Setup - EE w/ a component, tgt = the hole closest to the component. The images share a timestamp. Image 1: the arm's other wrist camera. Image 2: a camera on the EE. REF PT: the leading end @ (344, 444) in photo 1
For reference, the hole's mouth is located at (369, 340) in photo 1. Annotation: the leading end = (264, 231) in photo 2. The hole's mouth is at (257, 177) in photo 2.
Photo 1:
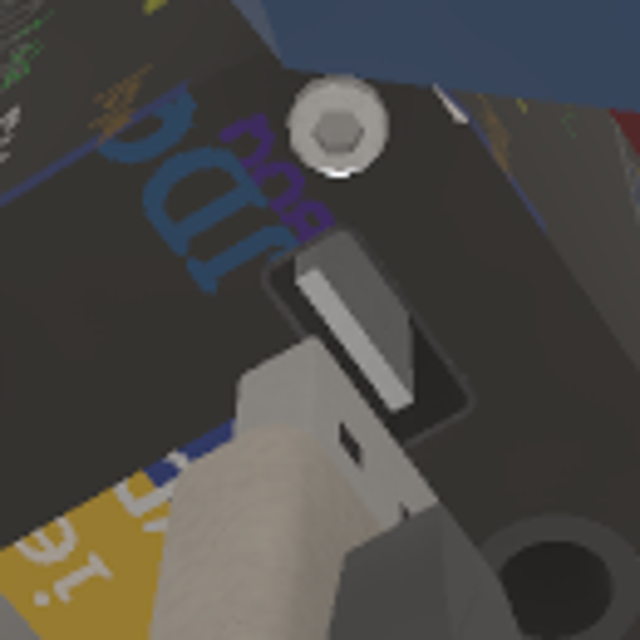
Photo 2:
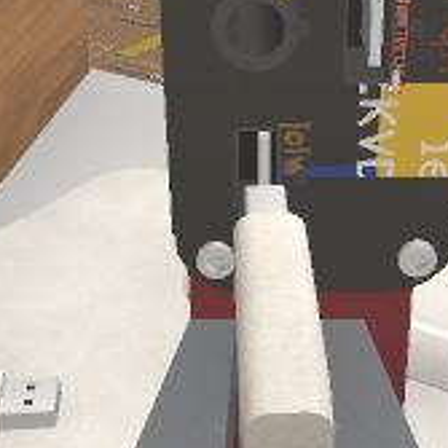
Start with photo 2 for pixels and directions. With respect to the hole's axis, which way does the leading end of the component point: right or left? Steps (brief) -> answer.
Leading end at (264, 231)
30 mm back along its center line: (279, 392)
If it were straight, that would be at (266, 391)
The difference has a component of 12.7 px right
At about 11.06 px/mm, that's 12.7 / 11.06 = 1.1 mm
Its rear end leans asin(1.1 / 30) = 2° that way, so its leading end points left
Final answer: left
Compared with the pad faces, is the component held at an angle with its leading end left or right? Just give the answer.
left
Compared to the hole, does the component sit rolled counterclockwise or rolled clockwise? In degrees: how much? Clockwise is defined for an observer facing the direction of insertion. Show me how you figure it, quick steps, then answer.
Across its leading end, its midline runs from (245, 231) to (284, 230)
Matched to the hole, that would run from (245, 231) to (284, 230)
So it's rolled about 0°
Final answer: 0°
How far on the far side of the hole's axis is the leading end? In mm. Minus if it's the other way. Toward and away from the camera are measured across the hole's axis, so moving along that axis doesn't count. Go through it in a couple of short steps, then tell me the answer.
Photo 2: leading end at (264, 231), hole at (257, 177)
Photo 1: leading end at (344, 444), hole at (369, 340)
Let g be the gap along the axis, d the offset away from photo 2's camera, and s the offset to the right in photo 2
s ≈ 0.9 mm
In photo 2 it looks 6.1 mm out along the axis: 0.44 g + 0.9 d - 0.01 s = 6.1
In photo 1 it looks 5.0 mm out along the axis: 0.48 g - 0.75 d + 0.45 s = 5.0
Solving: g = 11.4 mm, d = 1.2 mm
Final answer: +1.2
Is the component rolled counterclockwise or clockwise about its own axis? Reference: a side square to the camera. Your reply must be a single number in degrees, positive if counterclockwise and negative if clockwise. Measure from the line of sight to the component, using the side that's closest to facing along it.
-4
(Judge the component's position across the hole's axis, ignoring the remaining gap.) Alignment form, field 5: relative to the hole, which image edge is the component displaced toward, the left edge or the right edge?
Right edge
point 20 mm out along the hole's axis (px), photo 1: (375, 546)
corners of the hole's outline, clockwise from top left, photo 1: (263, 274), (345, 226), (473, 403), (392, 448)
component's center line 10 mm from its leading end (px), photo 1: (338, 560)
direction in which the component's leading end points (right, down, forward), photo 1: [0.05, -0.51, 0.86]
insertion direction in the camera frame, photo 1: [0.01, -0.49, 0.87]
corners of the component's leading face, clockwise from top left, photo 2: (244, 185), (284, 184), (284, 275), (246, 276)
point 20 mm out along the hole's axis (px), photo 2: (257, 259)
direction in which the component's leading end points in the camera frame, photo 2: [-0.05, -0.49, 0.87]
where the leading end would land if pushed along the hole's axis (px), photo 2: (264, 186)
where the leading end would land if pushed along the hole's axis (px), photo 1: (343, 331)
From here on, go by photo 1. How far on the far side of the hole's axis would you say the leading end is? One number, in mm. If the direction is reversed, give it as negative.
-0.5
